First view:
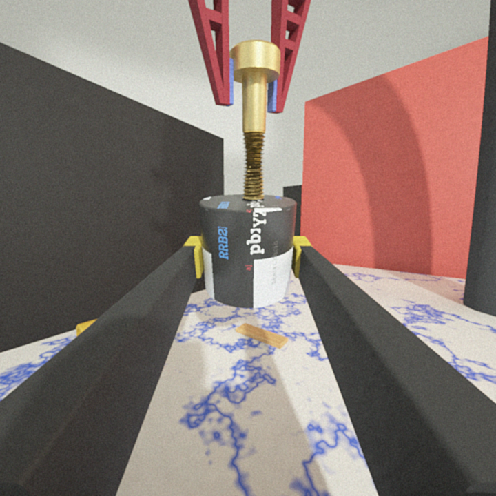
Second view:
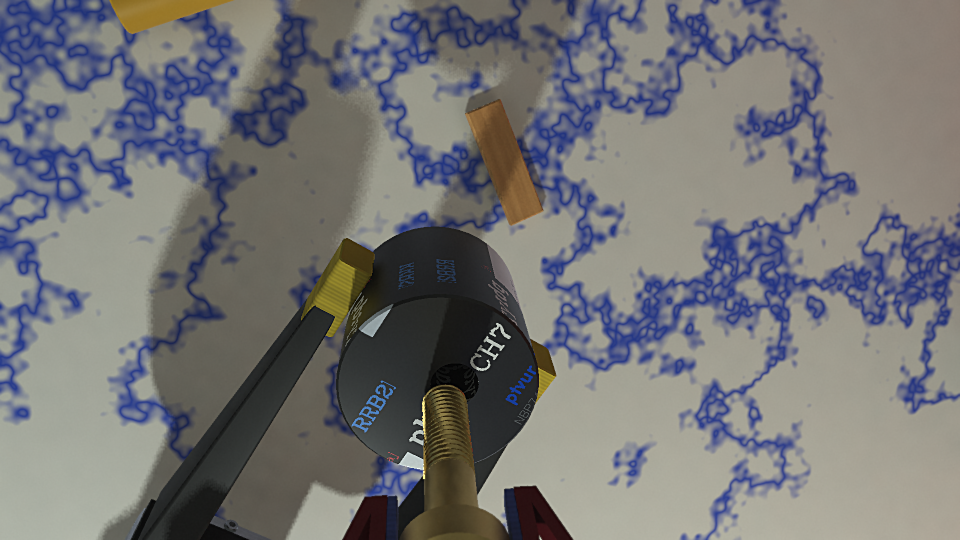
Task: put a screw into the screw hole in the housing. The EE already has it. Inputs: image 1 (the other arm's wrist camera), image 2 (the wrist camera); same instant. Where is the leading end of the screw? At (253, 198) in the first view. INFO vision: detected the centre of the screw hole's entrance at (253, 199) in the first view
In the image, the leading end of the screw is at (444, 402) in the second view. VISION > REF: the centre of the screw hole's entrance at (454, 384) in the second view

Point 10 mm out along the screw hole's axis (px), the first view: (253, 181)
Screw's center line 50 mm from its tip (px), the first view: (254, 89)
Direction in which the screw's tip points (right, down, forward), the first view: [0.00, 0.93, 0.37]
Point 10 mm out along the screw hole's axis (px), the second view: (456, 404)
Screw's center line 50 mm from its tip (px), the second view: (453, 532)
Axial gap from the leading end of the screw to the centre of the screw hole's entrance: 2 mm
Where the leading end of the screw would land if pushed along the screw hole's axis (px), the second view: (444, 399)
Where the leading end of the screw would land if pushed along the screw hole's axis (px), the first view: (253, 201)
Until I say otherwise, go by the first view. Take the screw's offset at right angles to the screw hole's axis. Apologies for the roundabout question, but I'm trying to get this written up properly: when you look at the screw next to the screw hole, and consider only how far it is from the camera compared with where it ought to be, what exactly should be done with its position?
Move it farther from the camera
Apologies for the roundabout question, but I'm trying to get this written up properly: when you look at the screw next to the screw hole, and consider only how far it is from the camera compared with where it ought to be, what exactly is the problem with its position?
It's too close to the camera
